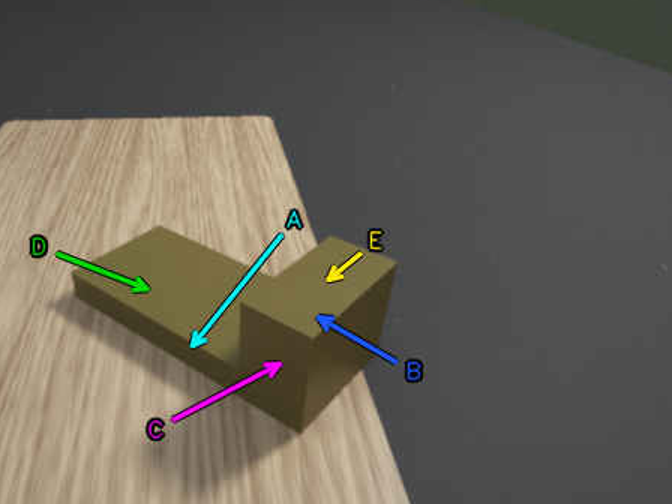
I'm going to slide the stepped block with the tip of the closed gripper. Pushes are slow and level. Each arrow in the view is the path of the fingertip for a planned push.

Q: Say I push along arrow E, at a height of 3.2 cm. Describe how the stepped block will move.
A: It slides, and turns clockwise by about 10° (seen from above).
